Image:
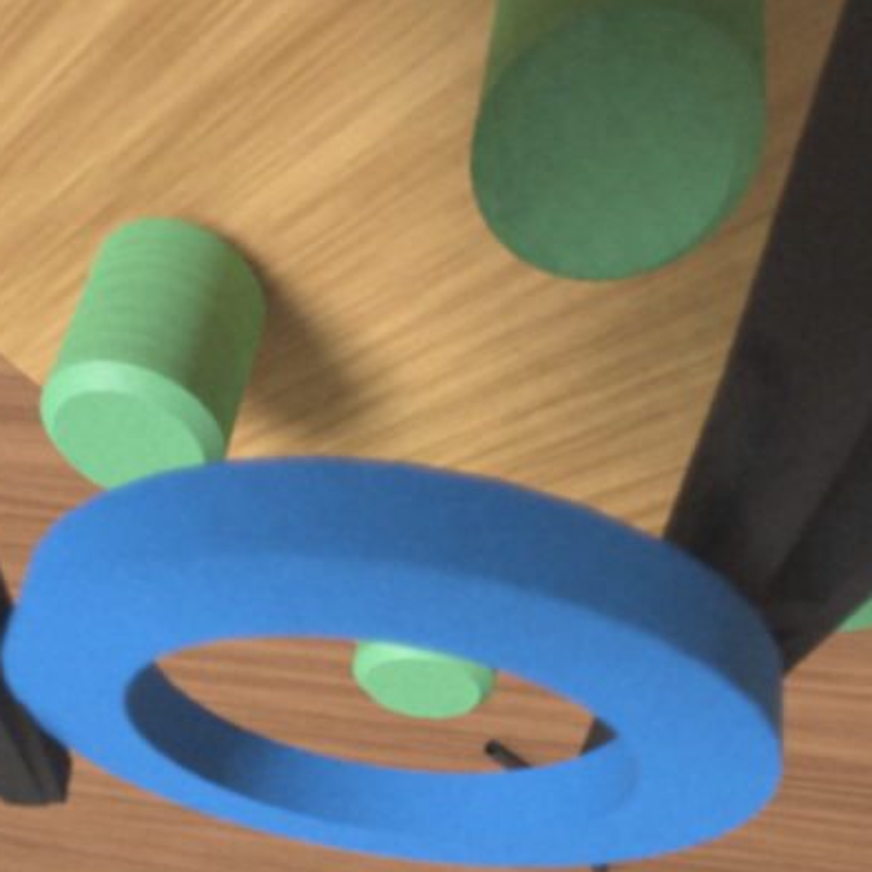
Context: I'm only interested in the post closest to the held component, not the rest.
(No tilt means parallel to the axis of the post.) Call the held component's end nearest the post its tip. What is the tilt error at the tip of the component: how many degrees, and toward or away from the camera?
5° toward the camera
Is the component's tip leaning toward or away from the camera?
It's leaning toward the camera.
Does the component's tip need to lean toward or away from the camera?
It needs to lean away from the camera.
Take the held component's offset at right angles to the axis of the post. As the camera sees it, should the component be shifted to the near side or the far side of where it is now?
the near side
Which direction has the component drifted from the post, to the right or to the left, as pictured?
It has drifted to the left.
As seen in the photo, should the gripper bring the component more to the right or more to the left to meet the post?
It should bring it more to the right.
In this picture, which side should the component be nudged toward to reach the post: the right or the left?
It should be nudged toward the right.
